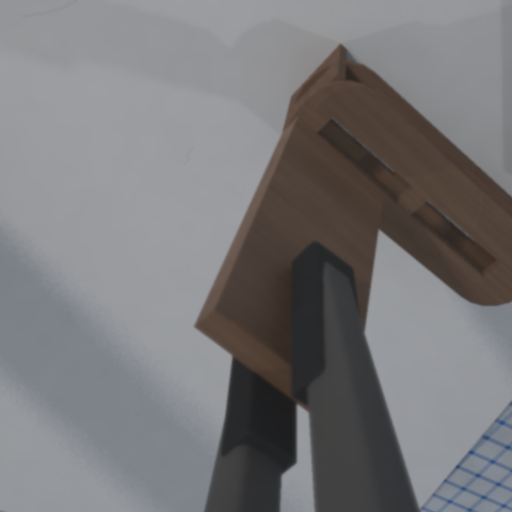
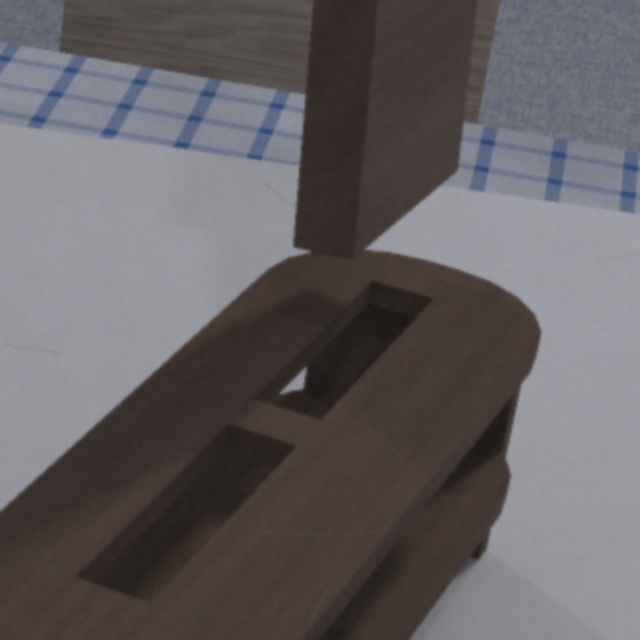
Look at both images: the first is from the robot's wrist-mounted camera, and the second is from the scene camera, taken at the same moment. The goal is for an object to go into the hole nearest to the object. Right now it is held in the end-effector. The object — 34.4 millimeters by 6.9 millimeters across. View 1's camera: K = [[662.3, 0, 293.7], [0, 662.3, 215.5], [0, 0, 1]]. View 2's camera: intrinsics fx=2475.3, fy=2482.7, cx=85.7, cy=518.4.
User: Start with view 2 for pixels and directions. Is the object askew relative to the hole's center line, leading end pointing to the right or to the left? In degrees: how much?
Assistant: 4° right
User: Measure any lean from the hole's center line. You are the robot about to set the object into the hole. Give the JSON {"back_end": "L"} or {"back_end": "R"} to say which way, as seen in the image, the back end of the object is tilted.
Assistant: {"back_end": "L"}
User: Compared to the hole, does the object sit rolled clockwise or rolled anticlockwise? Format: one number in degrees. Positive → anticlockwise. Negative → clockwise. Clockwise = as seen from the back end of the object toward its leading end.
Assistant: 0
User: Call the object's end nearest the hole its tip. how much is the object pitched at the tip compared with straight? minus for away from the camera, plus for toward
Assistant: +4°
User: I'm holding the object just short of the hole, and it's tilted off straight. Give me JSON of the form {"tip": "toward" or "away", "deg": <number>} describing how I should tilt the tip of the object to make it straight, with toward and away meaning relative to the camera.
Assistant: {"tip": "away", "deg": 4}
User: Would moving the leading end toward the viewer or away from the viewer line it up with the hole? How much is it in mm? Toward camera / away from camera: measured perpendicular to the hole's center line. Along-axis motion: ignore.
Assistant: 10.9 mm toward
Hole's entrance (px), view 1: x=365, y=161
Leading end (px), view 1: x=334, y=162
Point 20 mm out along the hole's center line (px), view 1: x=365, y=192
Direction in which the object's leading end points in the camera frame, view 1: [0.18, -0.53, 0.83]
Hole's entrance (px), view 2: x=347, y=346
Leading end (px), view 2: x=379, y=208
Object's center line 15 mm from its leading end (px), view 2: x=392, y=76
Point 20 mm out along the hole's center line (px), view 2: x=376, y=177
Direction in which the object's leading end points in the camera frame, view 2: [-0.04, 0.90, 0.44]
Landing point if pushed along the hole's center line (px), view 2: x=362, y=305
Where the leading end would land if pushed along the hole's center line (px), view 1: x=335, y=145
